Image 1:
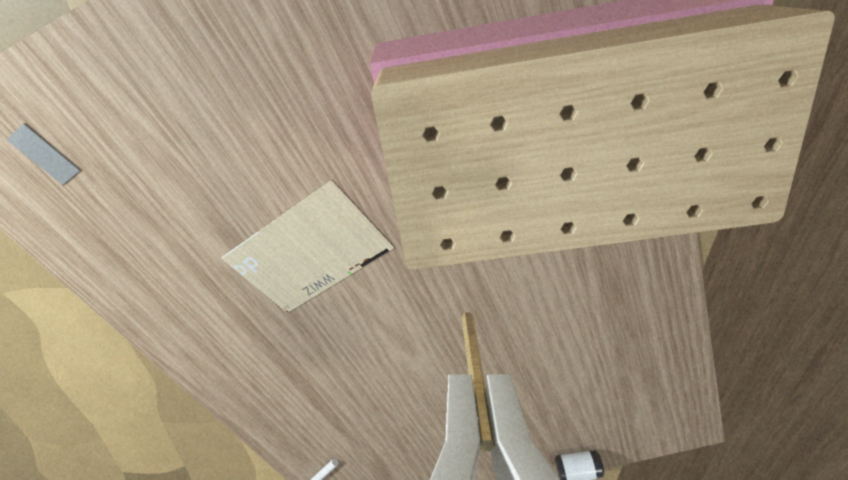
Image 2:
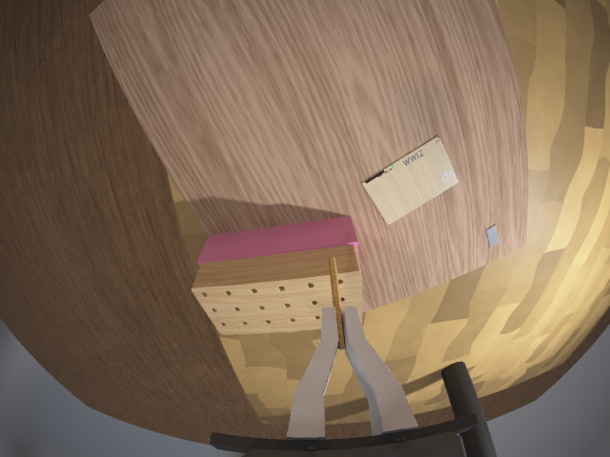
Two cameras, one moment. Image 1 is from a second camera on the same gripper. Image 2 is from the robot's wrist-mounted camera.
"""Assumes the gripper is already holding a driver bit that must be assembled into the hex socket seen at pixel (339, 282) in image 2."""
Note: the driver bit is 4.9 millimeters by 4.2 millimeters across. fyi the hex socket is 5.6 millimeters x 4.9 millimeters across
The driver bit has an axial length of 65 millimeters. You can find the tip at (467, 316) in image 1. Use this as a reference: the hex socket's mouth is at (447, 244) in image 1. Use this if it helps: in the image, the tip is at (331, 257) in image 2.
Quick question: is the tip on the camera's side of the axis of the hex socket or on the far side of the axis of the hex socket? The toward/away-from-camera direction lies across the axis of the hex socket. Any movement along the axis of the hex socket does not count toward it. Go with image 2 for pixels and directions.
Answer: camera's side
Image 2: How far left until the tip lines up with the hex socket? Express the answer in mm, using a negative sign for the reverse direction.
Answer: -3
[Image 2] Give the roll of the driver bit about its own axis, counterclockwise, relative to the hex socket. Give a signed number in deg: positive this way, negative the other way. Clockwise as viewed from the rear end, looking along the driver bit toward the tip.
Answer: -9
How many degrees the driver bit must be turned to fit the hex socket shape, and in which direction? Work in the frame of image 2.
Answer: 9° counterclockwise
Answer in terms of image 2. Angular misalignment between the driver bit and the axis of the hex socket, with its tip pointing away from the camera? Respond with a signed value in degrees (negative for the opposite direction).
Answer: -7
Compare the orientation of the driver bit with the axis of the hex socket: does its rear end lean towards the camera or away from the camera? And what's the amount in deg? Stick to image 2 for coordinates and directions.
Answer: away, 7°
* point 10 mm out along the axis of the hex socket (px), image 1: (449, 258)
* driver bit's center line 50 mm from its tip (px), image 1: (480, 406)
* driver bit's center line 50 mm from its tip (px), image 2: (339, 324)
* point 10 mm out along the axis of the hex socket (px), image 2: (340, 291)
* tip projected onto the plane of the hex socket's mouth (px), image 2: (330, 252)
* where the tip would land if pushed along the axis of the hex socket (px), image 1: (466, 307)
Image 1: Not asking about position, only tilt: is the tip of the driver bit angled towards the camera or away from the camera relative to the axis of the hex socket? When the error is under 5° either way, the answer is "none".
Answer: away
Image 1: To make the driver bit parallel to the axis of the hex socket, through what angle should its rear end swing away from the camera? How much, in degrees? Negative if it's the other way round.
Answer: 7
